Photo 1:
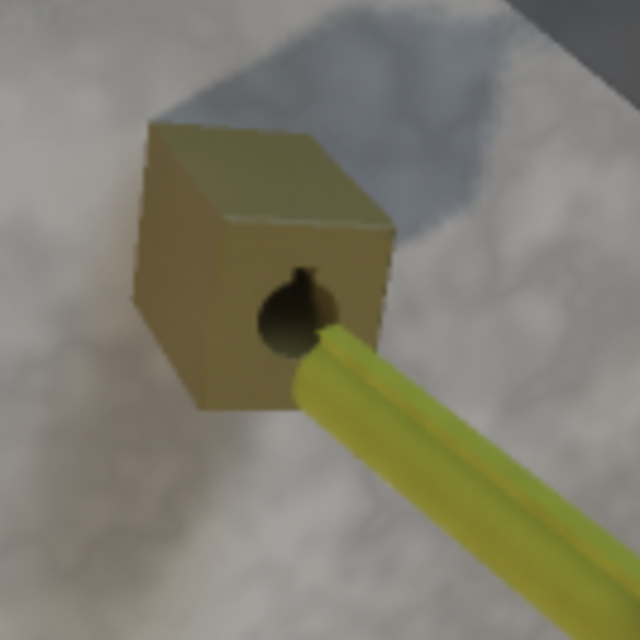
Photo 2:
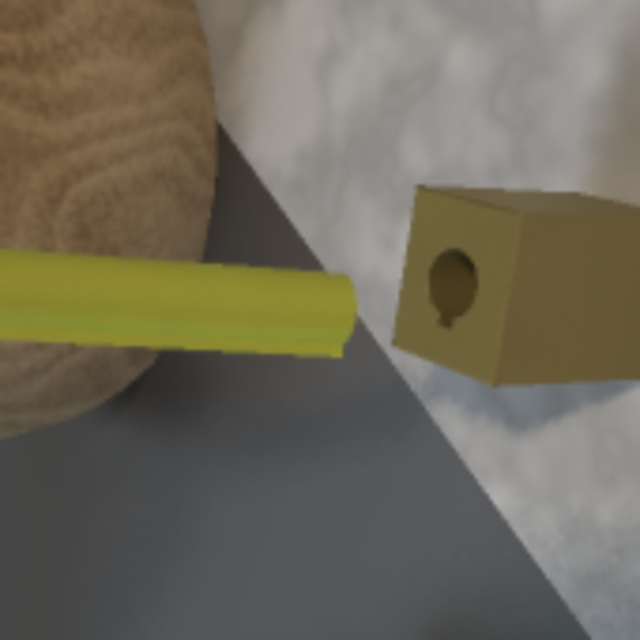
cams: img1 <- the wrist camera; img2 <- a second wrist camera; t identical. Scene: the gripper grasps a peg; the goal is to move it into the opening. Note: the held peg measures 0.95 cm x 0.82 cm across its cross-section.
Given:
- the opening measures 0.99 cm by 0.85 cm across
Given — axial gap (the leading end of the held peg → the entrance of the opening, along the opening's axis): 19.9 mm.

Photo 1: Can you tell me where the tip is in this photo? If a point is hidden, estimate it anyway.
[331, 378]
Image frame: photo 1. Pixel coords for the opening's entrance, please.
[298, 319]
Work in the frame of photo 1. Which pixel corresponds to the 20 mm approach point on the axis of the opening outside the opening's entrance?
[362, 402]
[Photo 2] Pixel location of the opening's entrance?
[451, 282]
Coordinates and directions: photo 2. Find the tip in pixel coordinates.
[339, 309]
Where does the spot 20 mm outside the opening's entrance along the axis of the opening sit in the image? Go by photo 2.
[324, 282]
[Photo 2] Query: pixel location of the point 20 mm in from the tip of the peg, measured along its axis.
[176, 298]
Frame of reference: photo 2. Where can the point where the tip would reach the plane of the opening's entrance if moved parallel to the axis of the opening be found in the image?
[467, 307]
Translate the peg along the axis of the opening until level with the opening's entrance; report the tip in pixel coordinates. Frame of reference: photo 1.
[270, 297]
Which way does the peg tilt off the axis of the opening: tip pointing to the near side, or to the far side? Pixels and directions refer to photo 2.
Near side
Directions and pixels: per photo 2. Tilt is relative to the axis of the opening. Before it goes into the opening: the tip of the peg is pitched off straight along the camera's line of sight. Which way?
Toward the lens
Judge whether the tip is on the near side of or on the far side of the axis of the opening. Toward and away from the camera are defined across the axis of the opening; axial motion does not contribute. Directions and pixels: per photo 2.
Near side
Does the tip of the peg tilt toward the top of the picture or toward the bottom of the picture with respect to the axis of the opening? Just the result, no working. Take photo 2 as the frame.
Down
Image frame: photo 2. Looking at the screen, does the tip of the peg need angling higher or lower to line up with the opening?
Higher
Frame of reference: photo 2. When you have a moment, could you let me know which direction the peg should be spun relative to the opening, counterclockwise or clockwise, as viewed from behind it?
Clockwise
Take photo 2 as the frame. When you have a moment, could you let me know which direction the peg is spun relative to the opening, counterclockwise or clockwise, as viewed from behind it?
Counterclockwise
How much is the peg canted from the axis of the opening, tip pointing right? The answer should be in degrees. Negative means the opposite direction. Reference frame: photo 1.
-12
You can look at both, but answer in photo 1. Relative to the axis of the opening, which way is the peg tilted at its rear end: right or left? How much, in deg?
12 deg right
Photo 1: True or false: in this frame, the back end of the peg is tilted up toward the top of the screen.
False
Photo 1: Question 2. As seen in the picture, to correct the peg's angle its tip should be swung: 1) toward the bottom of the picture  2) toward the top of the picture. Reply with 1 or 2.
1
